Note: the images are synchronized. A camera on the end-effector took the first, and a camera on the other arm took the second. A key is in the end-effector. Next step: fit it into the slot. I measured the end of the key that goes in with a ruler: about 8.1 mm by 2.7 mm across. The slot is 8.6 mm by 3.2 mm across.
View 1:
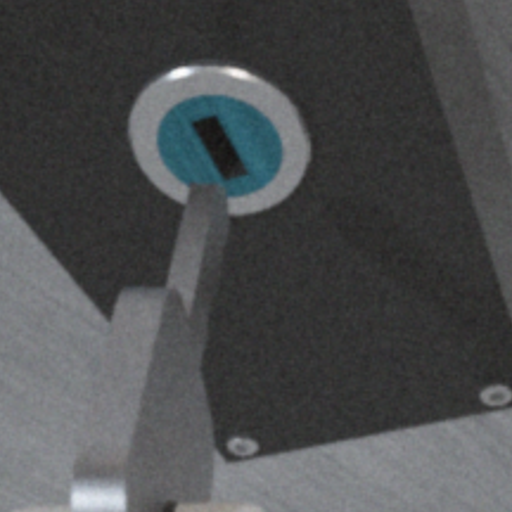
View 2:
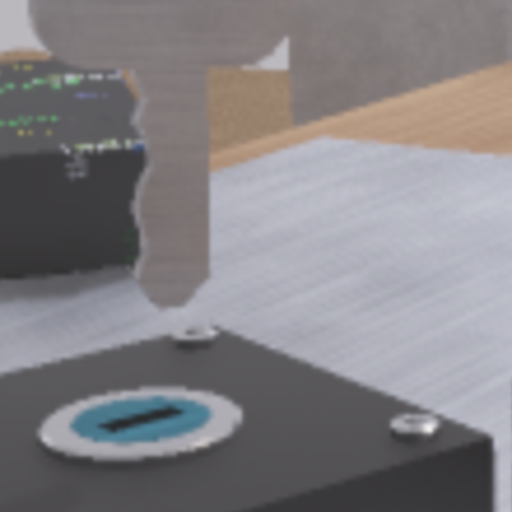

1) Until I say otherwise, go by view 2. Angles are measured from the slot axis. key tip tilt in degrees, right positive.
-3
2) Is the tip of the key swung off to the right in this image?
No.
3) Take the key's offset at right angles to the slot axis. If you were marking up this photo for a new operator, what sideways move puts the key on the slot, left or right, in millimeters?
Left, 3.5 mm
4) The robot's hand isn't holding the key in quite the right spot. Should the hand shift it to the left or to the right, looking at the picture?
It should shift it to the left.
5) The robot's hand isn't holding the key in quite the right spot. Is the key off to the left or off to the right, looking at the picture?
It's off to the right.
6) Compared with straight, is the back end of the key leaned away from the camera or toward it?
Away from the camera
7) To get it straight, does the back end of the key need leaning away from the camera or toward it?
Toward the camera
